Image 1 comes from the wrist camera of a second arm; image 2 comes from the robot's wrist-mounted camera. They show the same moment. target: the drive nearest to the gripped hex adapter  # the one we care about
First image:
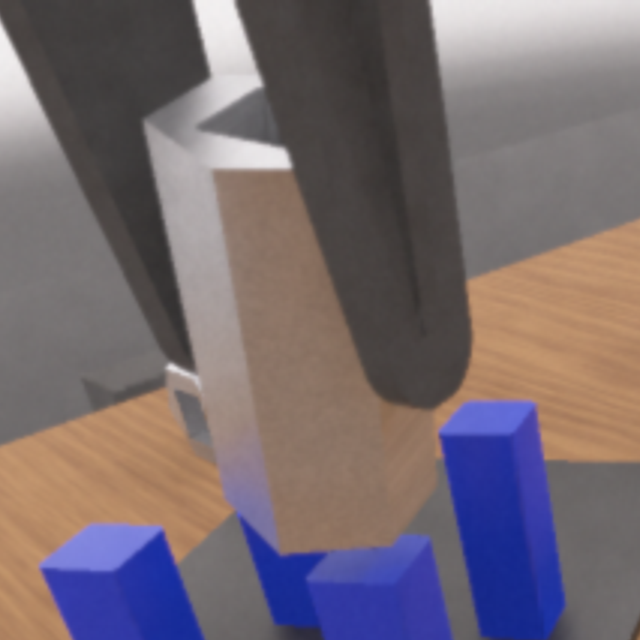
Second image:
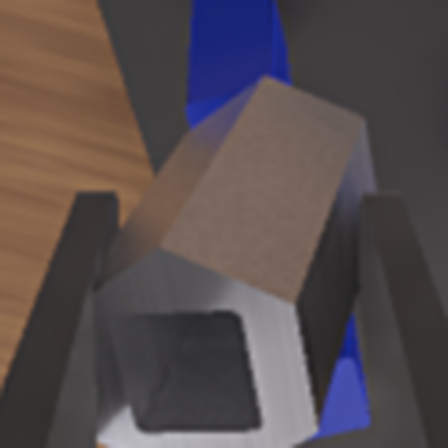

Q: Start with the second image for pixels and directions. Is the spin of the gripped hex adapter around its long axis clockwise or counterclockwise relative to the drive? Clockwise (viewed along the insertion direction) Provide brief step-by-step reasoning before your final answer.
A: Across its leading end, its midline runs from [197, 179] to [372, 166]
Matched to the drive, that would run from [198, 184] to [371, 161]
So it's rolled about 3° clockwise
=> Clockwise

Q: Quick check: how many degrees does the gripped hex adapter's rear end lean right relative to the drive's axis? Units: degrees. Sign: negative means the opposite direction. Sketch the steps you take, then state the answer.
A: Leading end at [283, 173]
30 mm back along its center line: [227, 289]
If it were straight, that would be at [295, 311]
The difference has a component of 66.8 px left
At about 9.42 px/mm, that's 66.8 / 9.42 = 7.1 mm
Its rear end leans asin(7.1 / 30) = 14° that way, so its leading end points right
=> -14

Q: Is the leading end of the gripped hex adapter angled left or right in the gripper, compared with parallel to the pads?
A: Right
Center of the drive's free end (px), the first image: [369, 557]
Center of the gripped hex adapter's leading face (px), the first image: [333, 494]
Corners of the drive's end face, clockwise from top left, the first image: [346, 532], [432, 536], [394, 585], [303, 580]
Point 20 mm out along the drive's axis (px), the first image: [331, 411]
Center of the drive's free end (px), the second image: [243, 135]
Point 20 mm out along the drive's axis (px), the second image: [245, 214]
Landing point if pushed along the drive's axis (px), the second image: [280, 145]
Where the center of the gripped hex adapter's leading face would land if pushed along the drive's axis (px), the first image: [347, 546]

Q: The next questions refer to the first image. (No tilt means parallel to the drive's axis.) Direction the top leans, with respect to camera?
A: Toward the camera.

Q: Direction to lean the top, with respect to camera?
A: Away from the camera.
